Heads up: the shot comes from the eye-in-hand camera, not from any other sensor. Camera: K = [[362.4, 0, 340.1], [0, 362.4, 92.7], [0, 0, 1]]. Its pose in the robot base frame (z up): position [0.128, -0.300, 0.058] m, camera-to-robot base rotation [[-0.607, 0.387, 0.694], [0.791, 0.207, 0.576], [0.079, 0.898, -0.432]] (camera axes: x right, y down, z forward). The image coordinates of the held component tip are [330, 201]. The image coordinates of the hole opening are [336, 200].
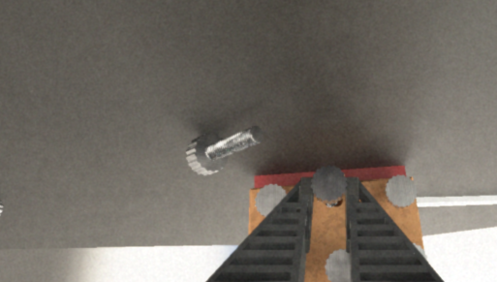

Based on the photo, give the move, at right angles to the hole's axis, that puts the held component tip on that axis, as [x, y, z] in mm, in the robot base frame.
[-1.6, 2.3, -0.9]
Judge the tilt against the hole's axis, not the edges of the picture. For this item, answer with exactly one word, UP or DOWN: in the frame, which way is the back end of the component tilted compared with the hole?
UP
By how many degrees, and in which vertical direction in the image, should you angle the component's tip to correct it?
4° up
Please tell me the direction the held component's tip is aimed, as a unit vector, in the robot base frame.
[0.79, 0.60, 0.07]
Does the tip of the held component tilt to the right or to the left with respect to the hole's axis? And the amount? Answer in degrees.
Right, 2°
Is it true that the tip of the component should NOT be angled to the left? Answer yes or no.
no
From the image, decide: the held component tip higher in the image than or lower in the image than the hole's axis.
Lower
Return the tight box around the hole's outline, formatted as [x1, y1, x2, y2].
[329, 193, 342, 207]
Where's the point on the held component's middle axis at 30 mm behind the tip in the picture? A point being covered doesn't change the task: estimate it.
[328, 182]
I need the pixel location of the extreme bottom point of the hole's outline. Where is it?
[336, 207]
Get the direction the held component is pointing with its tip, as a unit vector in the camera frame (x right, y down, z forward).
[0.00, 0.50, 0.87]
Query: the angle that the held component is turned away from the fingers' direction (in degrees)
61°
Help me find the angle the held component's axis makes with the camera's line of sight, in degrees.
13°
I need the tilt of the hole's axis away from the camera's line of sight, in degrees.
9°
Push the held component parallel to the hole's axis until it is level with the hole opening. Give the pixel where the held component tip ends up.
[330, 202]
